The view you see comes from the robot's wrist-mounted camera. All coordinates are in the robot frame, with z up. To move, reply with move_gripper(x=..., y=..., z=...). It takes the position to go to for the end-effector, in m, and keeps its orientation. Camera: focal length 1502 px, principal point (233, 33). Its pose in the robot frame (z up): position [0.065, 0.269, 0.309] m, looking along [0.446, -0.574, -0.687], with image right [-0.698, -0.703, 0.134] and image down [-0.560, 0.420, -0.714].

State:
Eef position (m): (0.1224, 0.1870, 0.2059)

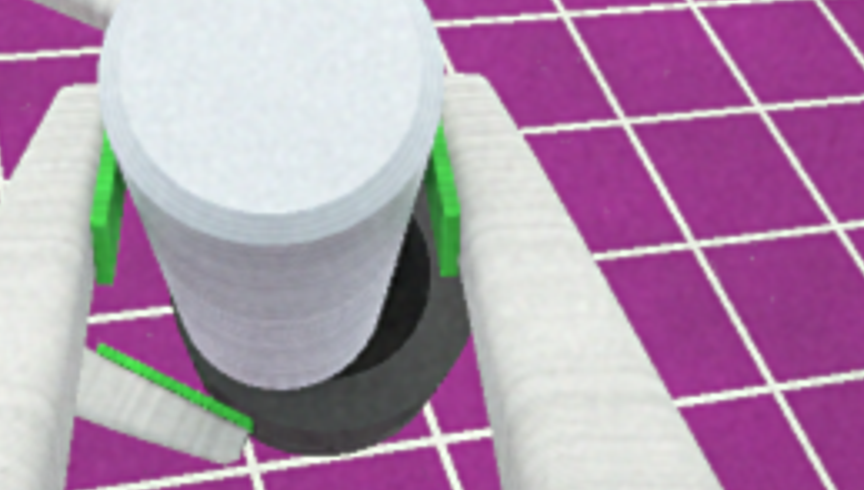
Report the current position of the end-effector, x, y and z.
(0.1224, 0.1870, 0.2059)
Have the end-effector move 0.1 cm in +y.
move_gripper(x=0.1224, y=0.1880, z=0.2059)
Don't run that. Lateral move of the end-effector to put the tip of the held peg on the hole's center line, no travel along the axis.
move_gripper(x=0.1197, y=0.1816, z=0.2079)
